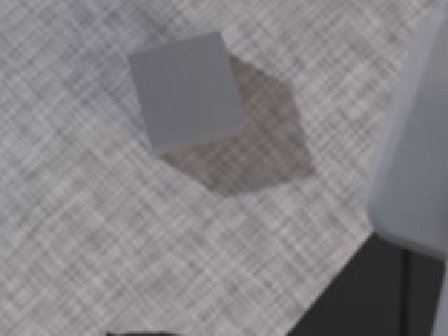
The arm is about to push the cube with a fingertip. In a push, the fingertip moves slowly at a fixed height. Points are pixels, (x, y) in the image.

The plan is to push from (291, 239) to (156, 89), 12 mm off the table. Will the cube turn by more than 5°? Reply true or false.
true
